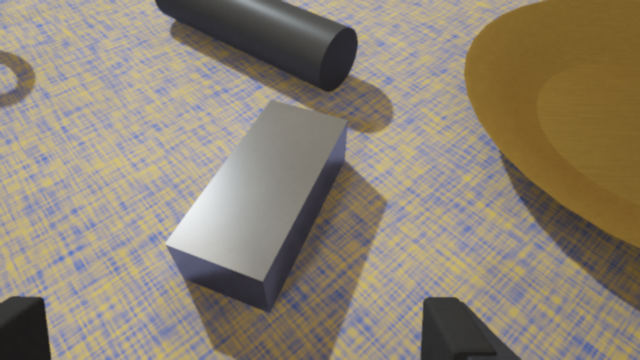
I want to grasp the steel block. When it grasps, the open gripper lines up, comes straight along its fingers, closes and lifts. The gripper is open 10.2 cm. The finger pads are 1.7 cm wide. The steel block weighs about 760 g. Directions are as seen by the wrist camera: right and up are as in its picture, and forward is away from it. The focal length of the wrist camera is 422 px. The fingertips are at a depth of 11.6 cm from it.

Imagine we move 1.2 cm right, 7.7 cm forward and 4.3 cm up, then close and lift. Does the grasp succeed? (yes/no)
yes

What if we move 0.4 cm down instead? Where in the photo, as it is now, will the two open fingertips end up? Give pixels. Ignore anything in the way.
[49, 344] and [421, 345]

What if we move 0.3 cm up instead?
[49, 319] and [421, 320]

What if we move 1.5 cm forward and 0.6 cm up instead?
[79, 292] and [409, 292]

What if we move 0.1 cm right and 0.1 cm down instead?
[54, 332] and [426, 333]
